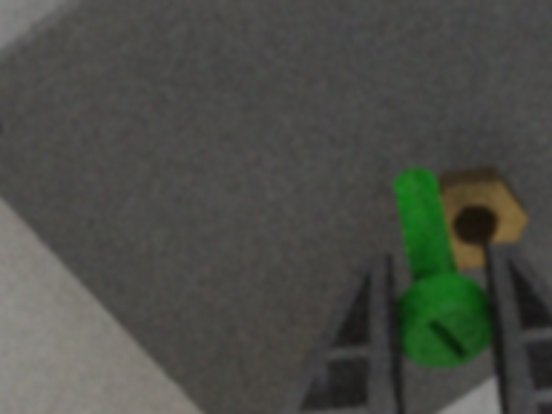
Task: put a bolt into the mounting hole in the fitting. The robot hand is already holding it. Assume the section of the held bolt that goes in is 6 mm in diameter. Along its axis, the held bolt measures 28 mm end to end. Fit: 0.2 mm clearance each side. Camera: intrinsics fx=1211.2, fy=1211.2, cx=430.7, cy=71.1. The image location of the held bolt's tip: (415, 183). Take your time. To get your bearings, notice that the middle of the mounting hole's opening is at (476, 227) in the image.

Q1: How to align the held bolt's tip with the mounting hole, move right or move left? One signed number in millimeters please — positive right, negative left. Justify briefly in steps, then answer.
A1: Tip at (415, 183), mounting hole at (476, 227)
Gap along the axis ≈ 1.0 mm
Pushed straight in, it lands at (414, 180)
Its miss has a component of 52.5 px left
Scale that way ≈ 7.21 px/mm
Offset = 52.5 / 7.21 = 7.3 mm
Answer: 7.3
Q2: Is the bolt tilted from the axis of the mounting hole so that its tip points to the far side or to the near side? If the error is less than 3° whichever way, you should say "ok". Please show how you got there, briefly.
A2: If it were straight, the bolt would be seen about 23° from end-on
It's seen about 41° from end-on
Its back end leans 41 - 23 = 18° to the far side, so its tip points to the near side
Answer: near side
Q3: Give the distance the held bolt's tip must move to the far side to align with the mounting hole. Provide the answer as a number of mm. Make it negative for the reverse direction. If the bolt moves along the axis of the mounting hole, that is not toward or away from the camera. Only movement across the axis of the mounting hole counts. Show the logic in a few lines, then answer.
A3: Tip at (415, 183), mounting hole at (476, 227)
Gap along the axis ≈ 1.0 mm
Pushed straight in, it lands at (414, 180)
Its miss has a component of 57.0 px to the near side
Scale that way ≈ 6.62 px/mm
Offset = 57.0 / 6.62 = 8.6 mm
Answer: 8.6
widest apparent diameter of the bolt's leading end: 42 px
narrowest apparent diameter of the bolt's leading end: 32 px
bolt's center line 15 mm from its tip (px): (431, 259)
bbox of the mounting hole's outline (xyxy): [453, 206, 498, 247]
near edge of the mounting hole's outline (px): (472, 206)
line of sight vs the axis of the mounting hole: 26°
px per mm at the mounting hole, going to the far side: 6.5
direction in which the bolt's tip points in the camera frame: [-0.15, -0.58, 0.80]
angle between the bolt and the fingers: 14°
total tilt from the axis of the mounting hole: 19°
